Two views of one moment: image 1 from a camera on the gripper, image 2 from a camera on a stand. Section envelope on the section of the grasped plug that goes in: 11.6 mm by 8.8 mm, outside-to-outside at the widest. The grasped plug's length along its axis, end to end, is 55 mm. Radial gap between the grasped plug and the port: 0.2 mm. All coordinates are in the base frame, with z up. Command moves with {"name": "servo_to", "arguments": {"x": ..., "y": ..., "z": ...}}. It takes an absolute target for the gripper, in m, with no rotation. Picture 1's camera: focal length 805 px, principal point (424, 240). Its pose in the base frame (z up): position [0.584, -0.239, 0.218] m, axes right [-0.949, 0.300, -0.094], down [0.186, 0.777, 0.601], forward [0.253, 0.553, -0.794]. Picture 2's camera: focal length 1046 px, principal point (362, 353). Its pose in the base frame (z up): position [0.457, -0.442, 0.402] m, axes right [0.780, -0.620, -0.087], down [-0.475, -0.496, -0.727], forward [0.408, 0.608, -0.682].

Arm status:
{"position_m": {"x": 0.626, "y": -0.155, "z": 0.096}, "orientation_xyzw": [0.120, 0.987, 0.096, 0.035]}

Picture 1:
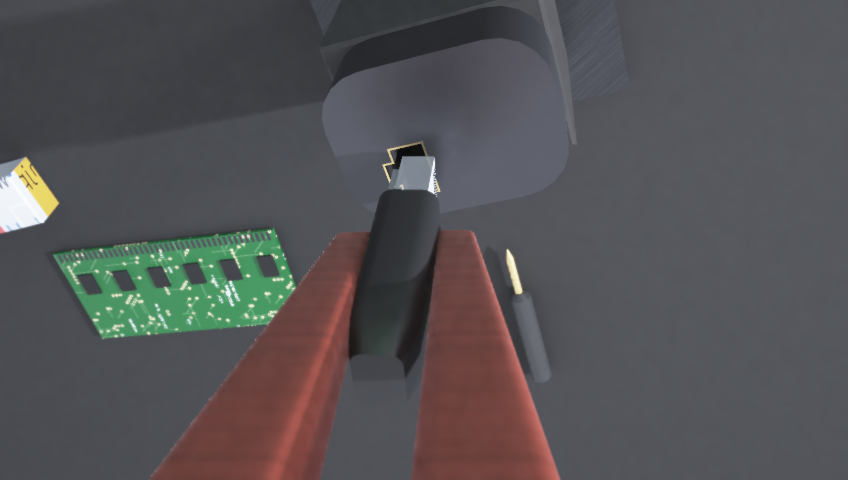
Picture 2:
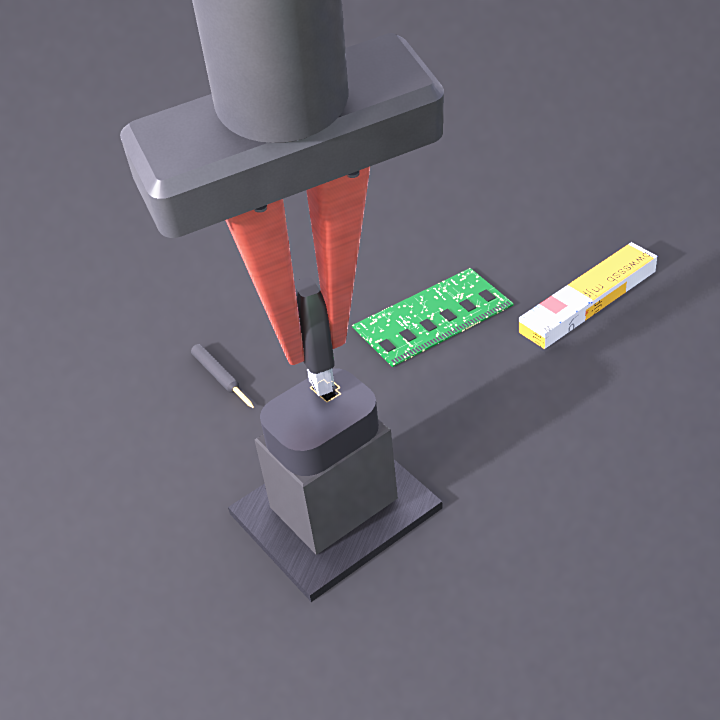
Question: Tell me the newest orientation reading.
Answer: [0.120, 0.987, 0.096, 0.035]
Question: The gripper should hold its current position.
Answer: {"name": "servo_to", "arguments": {"x": 0.626, "y": -0.155, "z": 0.096}}
